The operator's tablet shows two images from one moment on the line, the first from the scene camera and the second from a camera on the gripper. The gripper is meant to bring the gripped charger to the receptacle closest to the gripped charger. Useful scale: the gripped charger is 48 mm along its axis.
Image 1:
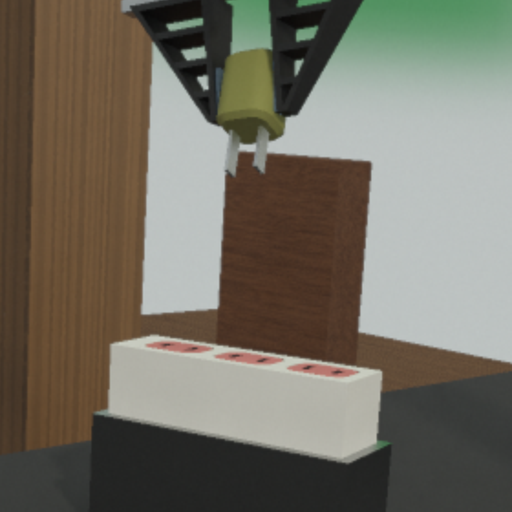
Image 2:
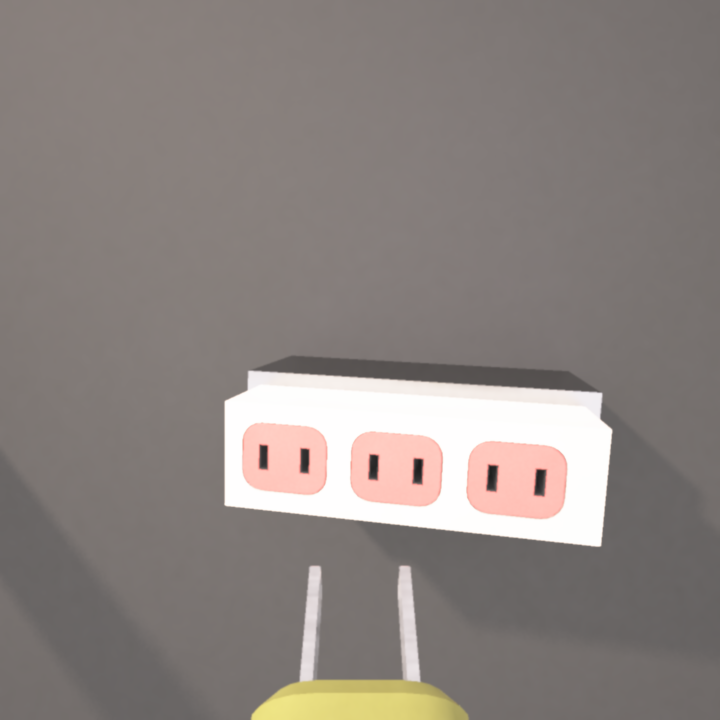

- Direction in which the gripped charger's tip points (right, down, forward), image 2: [0.00, -0.57, 0.82]
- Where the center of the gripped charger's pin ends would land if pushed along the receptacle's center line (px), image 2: [406, 441]
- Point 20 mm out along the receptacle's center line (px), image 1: [251, 308]
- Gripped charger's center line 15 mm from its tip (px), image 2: [360, 689]
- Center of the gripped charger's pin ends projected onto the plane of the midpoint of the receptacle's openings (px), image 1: [232, 359]
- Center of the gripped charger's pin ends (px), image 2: [360, 577]
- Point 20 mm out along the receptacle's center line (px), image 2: [386, 495]
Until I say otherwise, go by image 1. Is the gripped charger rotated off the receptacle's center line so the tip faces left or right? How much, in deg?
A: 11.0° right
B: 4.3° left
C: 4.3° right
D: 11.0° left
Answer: B
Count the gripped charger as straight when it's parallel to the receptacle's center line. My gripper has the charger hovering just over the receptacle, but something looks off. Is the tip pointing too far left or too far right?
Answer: Too far left.
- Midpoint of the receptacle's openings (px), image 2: [395, 469]
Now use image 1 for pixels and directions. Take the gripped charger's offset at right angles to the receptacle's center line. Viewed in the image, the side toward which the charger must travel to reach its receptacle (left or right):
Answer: Right
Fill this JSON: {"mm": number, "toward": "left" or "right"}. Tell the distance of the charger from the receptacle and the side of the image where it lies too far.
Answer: {"mm": 6.3, "toward": "left"}
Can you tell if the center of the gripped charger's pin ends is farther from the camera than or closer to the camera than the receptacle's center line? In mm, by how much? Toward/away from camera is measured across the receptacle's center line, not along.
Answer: Closer, 6.1 mm
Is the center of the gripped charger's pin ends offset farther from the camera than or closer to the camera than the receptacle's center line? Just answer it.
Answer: Closer
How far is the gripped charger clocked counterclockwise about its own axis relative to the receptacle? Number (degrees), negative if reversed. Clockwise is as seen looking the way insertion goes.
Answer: -0.6
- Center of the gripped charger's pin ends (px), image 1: [243, 172]
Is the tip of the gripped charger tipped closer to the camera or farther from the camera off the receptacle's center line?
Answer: Closer
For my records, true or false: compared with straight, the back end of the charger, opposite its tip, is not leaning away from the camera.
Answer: False
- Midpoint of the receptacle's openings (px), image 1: [248, 358]
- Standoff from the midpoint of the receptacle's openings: 73.4 mm
